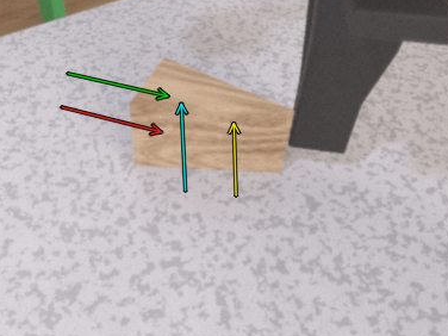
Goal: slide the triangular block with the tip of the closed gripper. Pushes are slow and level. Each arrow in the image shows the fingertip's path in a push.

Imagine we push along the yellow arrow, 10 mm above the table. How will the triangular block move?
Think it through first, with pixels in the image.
The push goes from [236, 195] to [233, 123].
In the image, it goes mostly up.
The center of mass is at [193, 121]. Projected to the push's height, it's at [192, 133].
The push's line passes right of the center of mass.
Pushing up, right of the center of mass, turns it counterclockwise.
Answer: It slides, and turns counterclockwise by about 60° (seen from above).
